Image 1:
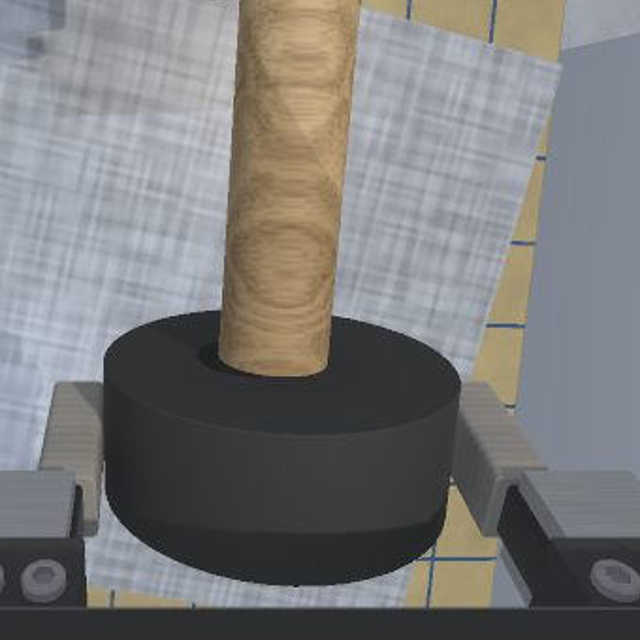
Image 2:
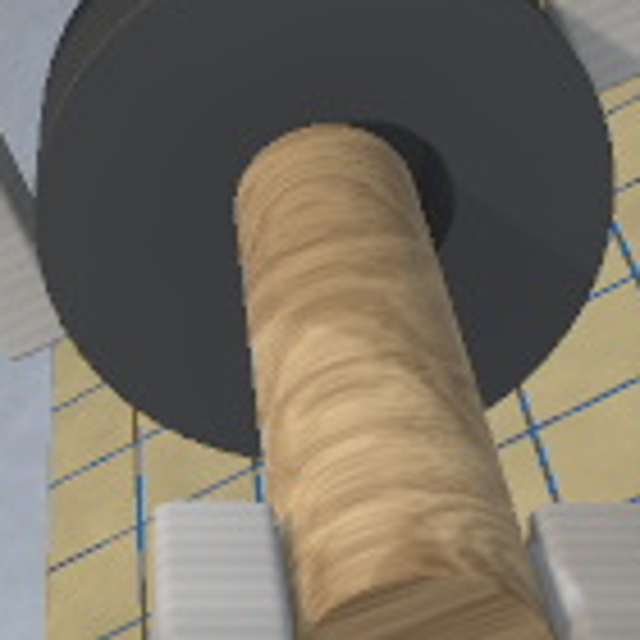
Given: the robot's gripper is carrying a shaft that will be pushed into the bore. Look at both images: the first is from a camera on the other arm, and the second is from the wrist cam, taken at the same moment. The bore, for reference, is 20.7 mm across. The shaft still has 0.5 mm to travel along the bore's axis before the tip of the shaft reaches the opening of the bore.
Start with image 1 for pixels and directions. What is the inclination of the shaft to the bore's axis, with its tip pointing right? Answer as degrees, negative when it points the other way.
-1.4
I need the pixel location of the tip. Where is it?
(272, 357)
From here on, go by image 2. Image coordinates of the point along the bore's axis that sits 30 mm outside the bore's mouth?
(399, 337)
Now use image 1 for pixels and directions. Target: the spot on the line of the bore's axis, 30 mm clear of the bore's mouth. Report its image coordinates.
(259, 195)
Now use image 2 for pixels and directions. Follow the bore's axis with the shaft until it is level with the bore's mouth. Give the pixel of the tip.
(324, 205)
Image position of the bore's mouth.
(360, 208)
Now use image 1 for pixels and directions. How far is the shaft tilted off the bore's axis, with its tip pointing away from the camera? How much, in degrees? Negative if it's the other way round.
-1.8
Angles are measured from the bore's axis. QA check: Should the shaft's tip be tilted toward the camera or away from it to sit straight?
The tip should be tilted 1.8° away from the camera.
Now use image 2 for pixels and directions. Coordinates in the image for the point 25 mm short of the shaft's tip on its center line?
(349, 320)
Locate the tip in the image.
(325, 207)
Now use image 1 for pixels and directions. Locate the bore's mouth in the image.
(252, 356)
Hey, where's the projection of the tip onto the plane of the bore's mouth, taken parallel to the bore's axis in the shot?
(272, 360)
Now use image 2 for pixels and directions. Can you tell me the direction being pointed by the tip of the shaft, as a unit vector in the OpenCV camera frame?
[0.04, -0.47, 0.88]
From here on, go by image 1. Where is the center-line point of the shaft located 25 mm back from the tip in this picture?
(282, 222)
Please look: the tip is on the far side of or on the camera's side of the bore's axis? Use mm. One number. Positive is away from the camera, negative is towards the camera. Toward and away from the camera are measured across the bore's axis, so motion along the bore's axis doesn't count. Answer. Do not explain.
-1.6
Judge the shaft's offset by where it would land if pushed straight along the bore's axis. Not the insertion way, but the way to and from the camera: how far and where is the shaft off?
1.6 mm too close to the camera
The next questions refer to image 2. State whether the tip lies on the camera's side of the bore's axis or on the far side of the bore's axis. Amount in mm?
1.5 mm to the camera's side
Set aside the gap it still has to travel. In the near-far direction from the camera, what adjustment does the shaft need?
Move it farther from the camera.
